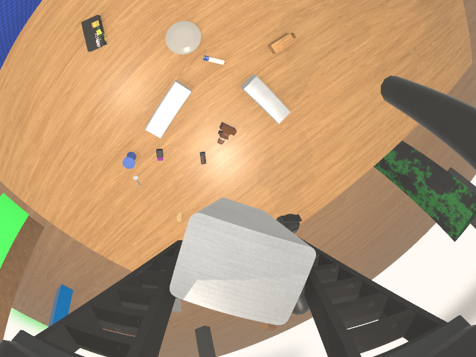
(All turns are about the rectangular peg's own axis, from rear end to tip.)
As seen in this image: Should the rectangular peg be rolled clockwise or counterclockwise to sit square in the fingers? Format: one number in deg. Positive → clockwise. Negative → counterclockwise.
-20
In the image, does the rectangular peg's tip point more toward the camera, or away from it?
Away
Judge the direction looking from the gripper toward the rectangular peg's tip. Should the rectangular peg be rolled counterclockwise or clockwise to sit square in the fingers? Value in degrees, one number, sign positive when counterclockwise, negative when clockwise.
20
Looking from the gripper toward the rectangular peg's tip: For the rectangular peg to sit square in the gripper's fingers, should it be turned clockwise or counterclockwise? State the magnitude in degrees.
Counterclockwise, 20 deg
